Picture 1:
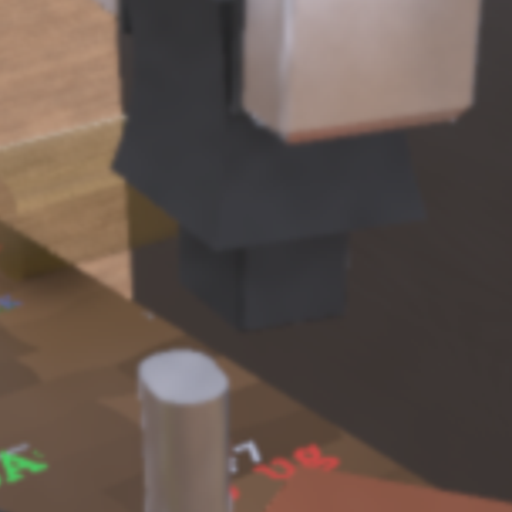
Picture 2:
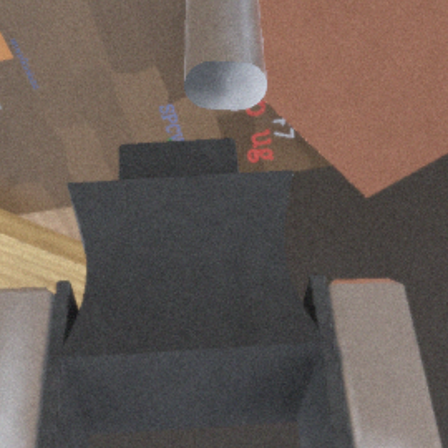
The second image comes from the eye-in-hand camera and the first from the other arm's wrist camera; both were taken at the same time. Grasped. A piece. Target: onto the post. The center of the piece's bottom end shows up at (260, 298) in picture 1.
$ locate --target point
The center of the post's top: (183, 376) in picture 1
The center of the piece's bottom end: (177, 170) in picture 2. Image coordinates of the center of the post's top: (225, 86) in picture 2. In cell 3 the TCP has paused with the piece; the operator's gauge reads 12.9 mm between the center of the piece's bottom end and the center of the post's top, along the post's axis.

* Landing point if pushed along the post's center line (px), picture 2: (179, 121)
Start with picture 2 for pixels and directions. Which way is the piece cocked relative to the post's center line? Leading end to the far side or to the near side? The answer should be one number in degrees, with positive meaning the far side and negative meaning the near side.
-4
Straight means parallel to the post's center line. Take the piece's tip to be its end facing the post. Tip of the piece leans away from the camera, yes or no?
No
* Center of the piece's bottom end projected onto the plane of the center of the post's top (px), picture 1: (262, 391)
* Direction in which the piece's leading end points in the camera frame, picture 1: [0.01, 0.87, 0.49]
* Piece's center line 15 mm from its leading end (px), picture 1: (263, 179)
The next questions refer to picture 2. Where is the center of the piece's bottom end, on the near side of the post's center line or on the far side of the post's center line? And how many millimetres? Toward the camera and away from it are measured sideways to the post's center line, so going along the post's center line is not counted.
Far side, 7 mm
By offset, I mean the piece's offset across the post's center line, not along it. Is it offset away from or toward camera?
Away
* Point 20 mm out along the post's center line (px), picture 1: (176, 232)
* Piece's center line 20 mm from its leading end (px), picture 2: (184, 267)
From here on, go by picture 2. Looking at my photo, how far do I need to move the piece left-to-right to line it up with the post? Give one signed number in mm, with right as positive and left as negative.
+8 mm
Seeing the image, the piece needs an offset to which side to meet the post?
The right
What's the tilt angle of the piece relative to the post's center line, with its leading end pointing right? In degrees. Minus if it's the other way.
-4
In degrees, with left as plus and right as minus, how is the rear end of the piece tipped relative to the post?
-4°
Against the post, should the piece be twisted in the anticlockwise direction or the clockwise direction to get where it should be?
clockwise
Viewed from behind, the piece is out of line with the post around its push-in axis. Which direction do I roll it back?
Clockwise
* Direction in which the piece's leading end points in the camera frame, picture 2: [-0.06, -0.84, 0.54]
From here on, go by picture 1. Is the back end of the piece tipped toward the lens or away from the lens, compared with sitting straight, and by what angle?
Away from the lens, 5°
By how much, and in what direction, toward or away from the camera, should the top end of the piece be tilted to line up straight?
5° toward the camera
